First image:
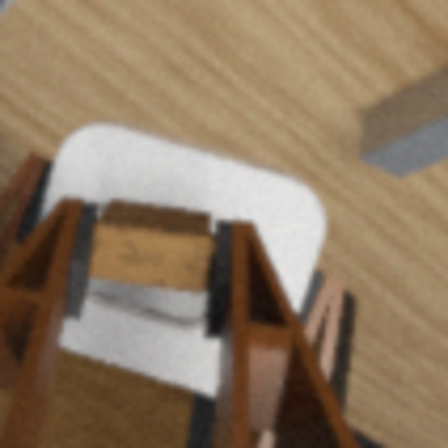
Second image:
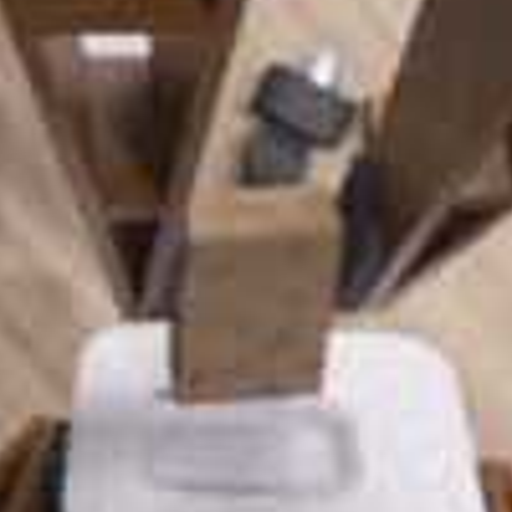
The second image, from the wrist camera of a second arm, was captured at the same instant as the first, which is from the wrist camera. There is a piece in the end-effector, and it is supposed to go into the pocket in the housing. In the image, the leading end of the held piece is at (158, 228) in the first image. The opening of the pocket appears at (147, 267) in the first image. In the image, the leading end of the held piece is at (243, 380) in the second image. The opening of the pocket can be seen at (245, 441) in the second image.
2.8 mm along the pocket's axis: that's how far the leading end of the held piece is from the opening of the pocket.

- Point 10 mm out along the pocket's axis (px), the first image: (144, 280)
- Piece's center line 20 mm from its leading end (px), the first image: (151, 254)
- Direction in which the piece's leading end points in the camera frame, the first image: [0.16, -0.13, 0.98]
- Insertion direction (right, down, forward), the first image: [0.14, -0.11, 0.98]
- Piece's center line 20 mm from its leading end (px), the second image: (256, 235)
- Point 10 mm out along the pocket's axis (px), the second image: (251, 372)
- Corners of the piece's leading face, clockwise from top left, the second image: (171, 365), (305, 355), (318, 396), (179, 406)
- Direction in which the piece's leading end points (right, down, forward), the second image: [-0.02, 0.73, 0.68]
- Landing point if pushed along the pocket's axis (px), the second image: (241, 399)
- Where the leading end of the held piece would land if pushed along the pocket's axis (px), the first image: (158, 226)

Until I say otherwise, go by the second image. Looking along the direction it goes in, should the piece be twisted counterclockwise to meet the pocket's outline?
No.

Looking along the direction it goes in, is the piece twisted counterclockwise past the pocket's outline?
Yes.

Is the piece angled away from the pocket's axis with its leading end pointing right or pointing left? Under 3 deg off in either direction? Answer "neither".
neither

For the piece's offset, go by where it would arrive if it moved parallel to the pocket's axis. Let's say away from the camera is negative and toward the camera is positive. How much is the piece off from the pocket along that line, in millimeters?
-7.0 mm

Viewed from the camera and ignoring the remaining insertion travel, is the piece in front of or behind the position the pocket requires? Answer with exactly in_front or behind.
behind
